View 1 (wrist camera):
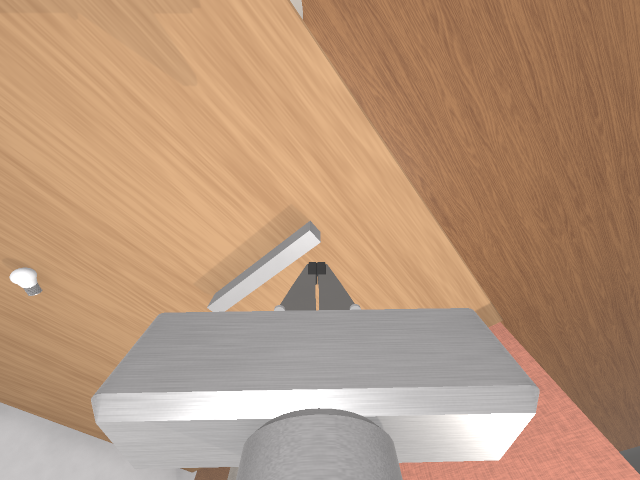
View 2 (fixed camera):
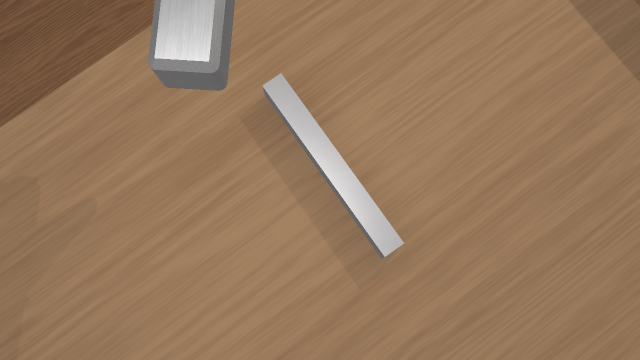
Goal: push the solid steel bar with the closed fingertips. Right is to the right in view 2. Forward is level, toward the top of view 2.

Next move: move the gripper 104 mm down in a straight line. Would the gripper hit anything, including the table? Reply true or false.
false
